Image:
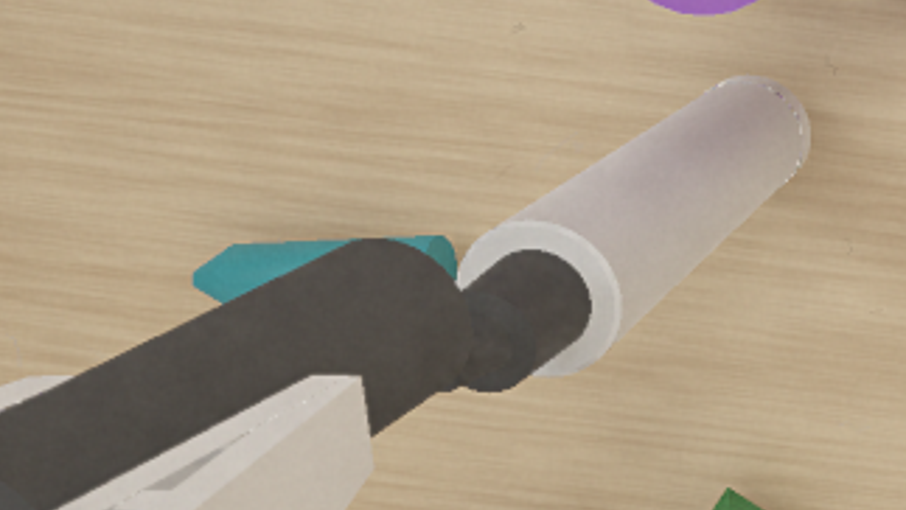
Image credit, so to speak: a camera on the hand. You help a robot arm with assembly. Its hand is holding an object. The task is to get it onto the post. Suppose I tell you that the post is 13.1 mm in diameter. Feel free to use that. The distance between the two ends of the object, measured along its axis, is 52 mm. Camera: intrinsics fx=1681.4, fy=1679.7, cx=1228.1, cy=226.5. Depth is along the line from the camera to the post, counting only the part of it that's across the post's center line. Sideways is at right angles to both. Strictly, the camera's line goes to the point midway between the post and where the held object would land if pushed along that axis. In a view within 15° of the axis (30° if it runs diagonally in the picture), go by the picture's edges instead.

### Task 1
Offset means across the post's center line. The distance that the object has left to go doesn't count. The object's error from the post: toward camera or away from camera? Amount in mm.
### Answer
Toward camera, 5.3 mm.

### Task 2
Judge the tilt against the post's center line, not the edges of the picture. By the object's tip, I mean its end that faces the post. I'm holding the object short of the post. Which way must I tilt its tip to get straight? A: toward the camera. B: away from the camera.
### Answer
B

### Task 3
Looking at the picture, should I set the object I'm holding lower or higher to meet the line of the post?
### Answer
lower
